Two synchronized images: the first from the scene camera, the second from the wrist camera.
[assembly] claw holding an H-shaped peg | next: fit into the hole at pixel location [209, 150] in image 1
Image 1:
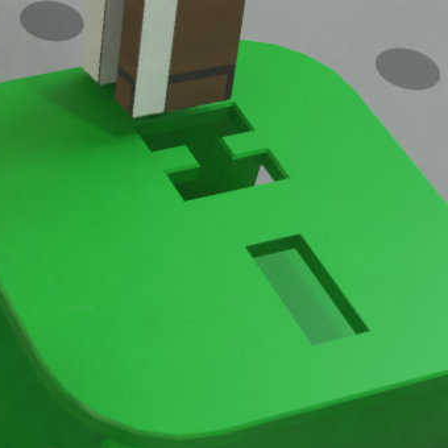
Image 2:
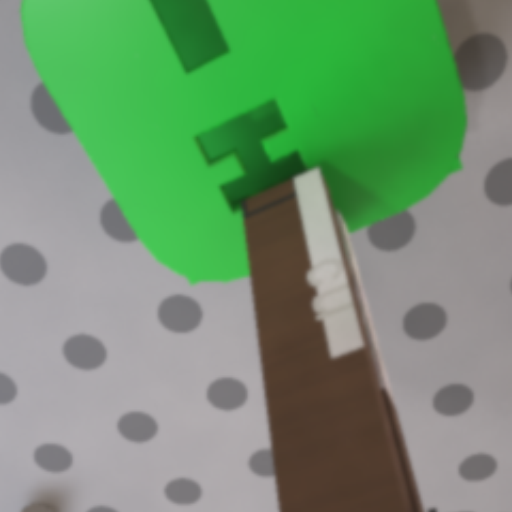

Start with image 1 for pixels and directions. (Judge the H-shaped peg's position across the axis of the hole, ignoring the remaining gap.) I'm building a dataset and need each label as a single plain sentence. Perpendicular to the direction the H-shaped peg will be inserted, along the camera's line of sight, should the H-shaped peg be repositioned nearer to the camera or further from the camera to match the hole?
It should be repositioned nearer to the camera.

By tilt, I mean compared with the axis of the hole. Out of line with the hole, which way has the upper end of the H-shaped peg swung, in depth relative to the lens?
Away from the lens

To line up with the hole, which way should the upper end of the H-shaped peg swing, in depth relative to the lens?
Toward the lens

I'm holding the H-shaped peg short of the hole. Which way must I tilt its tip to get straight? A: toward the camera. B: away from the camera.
B

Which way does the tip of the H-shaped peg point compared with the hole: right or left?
Right

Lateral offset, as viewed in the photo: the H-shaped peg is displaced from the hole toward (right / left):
Left

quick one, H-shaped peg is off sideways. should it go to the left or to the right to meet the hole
to the right

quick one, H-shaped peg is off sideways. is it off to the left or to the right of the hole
to the left
